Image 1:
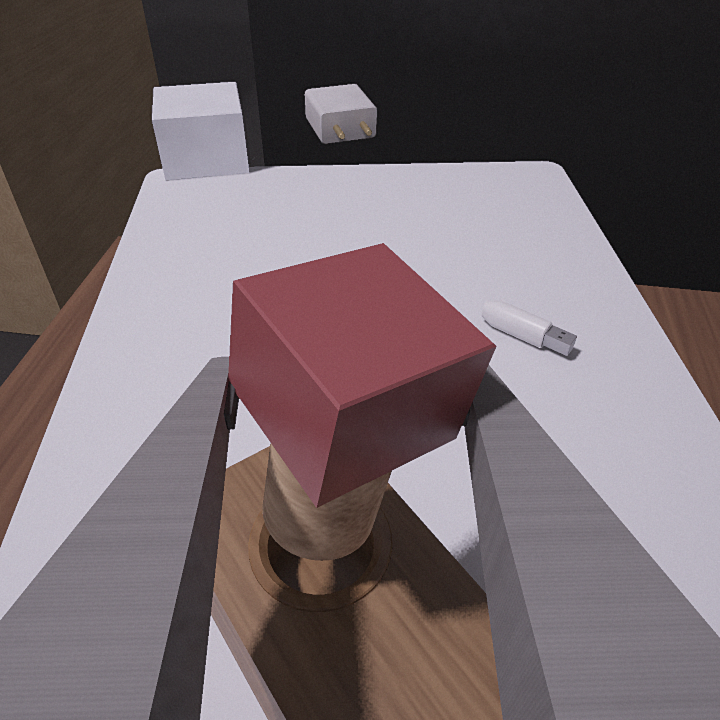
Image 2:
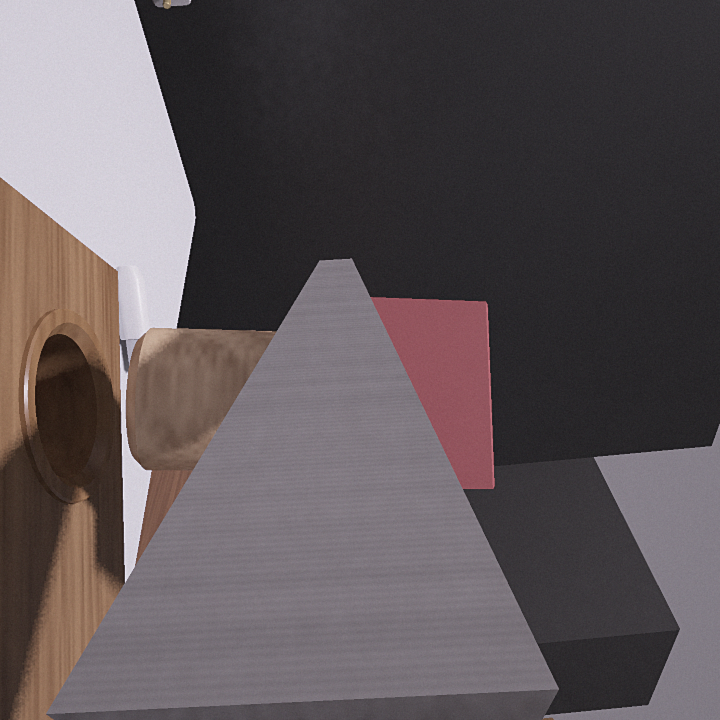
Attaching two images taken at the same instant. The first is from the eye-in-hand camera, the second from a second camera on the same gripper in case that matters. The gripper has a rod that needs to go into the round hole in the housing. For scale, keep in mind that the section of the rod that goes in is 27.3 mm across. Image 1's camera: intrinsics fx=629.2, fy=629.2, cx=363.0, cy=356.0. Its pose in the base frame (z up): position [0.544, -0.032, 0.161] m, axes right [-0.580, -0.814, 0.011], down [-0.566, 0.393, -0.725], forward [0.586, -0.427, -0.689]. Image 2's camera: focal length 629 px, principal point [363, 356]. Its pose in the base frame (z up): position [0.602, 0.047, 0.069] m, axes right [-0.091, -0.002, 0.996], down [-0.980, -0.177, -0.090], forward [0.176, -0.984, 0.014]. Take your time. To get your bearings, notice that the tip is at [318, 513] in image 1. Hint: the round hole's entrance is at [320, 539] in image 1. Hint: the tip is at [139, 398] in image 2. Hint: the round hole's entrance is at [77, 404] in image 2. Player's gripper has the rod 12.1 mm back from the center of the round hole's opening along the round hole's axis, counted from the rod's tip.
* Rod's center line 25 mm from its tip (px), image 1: [332, 450]
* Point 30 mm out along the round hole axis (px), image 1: [315, 469]
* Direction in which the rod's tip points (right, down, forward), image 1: [-0.18, 0.72, 0.67]
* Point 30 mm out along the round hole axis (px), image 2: [233, 390]
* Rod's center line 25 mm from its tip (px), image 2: [271, 400]
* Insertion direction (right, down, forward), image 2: [-1.00, 0.09, -0.01]
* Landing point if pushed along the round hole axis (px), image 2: [77, 403]
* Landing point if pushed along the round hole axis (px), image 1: [319, 539]
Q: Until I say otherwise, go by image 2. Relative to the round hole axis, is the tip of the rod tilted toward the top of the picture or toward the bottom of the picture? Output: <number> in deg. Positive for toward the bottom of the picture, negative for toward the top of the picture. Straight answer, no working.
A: -6
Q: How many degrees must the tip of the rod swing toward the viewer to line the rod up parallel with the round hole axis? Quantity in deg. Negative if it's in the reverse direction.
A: -7
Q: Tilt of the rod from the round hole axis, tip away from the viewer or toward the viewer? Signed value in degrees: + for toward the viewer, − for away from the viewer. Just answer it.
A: 7
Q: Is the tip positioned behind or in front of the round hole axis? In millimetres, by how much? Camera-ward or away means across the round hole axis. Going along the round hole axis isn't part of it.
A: 0.1 mm in front
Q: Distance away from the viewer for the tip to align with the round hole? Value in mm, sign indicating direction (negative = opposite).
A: 0.1
